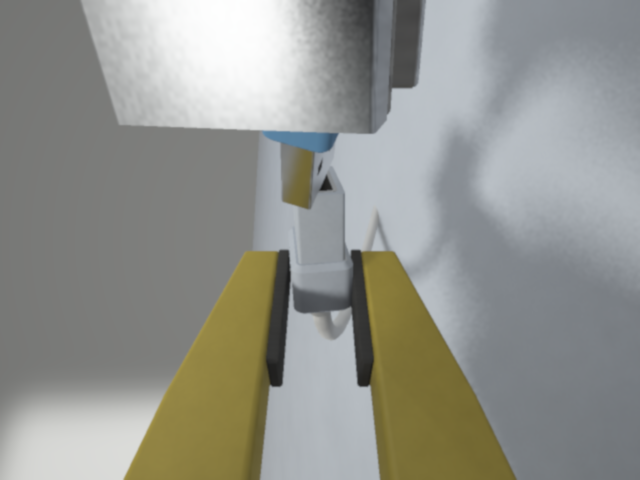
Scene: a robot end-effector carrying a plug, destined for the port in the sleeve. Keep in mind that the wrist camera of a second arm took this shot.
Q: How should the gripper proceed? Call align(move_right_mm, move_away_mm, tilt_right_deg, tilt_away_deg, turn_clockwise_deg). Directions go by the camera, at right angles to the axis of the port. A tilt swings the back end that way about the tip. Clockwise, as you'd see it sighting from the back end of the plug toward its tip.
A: align(1.1, 10.6, -4, 27, -24)

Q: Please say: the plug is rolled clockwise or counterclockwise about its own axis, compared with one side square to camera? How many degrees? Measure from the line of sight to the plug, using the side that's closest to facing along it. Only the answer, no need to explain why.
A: clockwise, 16°

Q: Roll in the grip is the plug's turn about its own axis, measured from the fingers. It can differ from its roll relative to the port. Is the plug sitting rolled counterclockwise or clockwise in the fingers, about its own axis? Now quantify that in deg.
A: counterclockwise, 3°

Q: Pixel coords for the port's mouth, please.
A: (315, 179)

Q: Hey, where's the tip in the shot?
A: (309, 178)

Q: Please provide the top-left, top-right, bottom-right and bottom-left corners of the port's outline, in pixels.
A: (300, 170), (324, 169), (333, 190), (305, 192)

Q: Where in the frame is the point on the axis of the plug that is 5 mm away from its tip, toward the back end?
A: (310, 154)

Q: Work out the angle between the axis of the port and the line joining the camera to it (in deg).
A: 71°

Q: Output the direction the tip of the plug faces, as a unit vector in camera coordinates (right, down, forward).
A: [-0.07, 0.57, 0.82]

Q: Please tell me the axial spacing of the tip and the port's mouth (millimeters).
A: 3.8 mm

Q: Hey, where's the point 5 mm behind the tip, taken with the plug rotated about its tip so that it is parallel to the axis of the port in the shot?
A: (307, 146)

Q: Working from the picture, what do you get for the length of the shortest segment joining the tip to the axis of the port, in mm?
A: 10.7 mm
